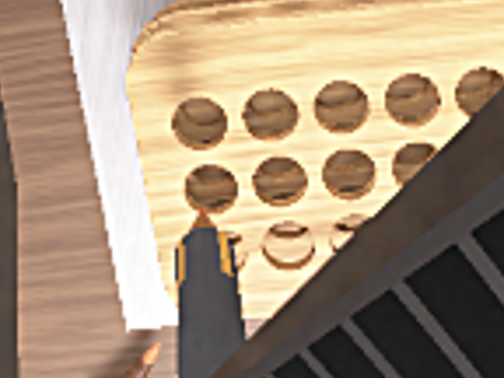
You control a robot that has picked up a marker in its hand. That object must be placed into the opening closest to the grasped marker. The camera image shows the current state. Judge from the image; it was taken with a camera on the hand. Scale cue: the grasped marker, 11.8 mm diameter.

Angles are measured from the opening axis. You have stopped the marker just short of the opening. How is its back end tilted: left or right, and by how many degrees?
Right, 5°
